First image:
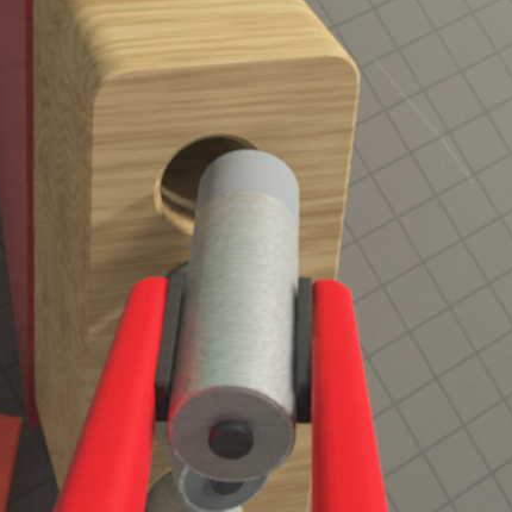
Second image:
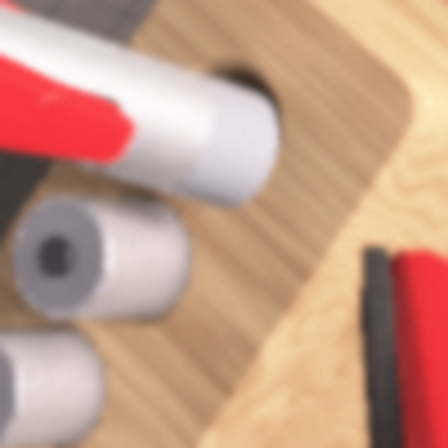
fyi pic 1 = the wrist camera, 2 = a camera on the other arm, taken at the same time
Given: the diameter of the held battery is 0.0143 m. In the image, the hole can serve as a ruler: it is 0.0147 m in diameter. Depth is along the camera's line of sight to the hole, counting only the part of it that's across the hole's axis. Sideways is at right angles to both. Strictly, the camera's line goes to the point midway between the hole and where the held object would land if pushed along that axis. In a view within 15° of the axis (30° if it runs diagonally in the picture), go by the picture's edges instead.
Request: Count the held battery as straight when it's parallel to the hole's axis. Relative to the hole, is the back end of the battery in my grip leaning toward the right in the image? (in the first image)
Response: No
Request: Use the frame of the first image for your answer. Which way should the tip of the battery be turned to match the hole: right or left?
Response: Left
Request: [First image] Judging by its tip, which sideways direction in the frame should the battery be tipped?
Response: Left
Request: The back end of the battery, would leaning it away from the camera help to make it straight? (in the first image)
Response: Yes
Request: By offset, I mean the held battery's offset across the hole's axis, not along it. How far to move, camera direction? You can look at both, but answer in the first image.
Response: 2.5 mm toward the camera.
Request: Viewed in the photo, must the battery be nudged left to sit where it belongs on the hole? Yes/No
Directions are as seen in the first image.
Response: Yes
